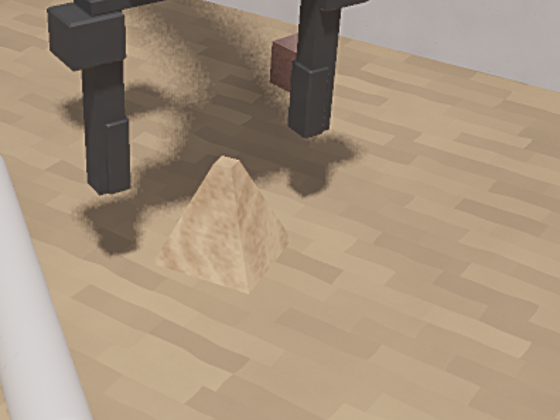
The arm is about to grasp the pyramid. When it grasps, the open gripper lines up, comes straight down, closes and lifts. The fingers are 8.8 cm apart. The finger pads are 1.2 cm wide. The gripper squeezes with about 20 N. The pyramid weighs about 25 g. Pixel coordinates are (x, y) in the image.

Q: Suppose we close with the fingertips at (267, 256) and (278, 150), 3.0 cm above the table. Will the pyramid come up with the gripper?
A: No
